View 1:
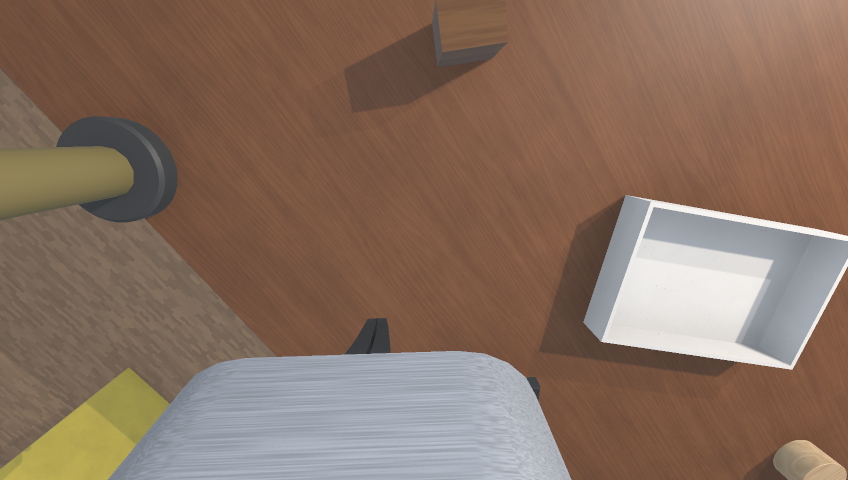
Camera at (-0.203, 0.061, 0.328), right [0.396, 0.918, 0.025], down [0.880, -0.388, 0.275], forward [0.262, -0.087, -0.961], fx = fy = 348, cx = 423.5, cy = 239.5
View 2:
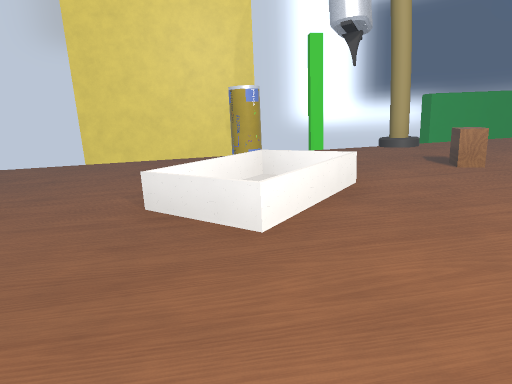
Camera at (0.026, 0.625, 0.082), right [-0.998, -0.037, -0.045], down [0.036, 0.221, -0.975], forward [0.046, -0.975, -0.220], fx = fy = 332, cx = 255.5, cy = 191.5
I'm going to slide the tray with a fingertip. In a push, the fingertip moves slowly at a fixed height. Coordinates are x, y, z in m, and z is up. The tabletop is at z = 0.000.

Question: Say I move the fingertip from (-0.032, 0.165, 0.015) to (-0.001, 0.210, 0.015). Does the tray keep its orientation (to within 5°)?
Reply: Yes
